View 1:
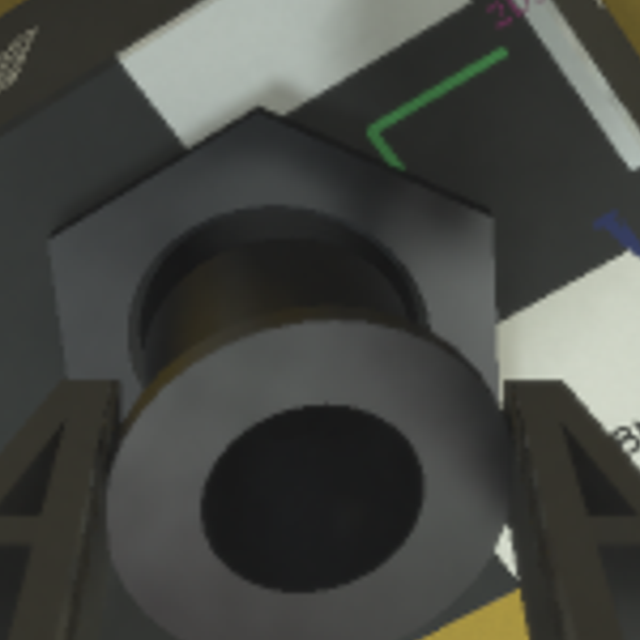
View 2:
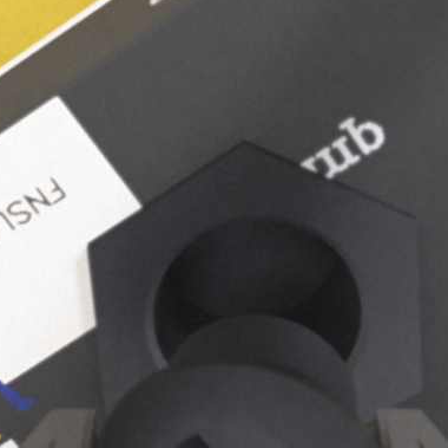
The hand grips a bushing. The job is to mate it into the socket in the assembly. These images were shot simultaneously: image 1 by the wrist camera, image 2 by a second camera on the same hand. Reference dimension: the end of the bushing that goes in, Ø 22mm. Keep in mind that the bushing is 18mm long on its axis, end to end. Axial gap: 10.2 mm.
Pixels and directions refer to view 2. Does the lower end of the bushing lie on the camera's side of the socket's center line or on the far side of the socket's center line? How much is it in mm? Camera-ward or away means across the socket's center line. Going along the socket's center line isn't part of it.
far side, 5 mm
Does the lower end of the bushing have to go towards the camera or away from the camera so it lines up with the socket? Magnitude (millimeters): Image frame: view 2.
towards, 5 mm
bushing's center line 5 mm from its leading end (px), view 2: [253, 428]
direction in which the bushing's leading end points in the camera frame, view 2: [0.15, -0.29, 0.94]
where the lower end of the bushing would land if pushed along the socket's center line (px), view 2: [254, 358]
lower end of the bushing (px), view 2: [259, 404]
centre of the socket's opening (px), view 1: [278, 340]
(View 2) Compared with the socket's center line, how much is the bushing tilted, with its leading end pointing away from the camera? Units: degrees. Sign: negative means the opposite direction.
1
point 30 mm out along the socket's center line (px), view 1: [261, 573]
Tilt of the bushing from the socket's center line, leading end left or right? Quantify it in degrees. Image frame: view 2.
right, 10°
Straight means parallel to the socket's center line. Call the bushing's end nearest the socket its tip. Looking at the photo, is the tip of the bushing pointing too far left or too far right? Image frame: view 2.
It's pointing too far right.
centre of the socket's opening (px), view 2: [258, 320]
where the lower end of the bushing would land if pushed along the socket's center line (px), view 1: [282, 290]
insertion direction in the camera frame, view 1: [0.03, -0.35, 0.94]
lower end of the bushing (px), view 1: [277, 357]
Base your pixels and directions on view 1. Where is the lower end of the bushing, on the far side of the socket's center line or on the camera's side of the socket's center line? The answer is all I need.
camera's side
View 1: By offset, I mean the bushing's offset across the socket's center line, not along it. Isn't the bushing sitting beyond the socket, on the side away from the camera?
No
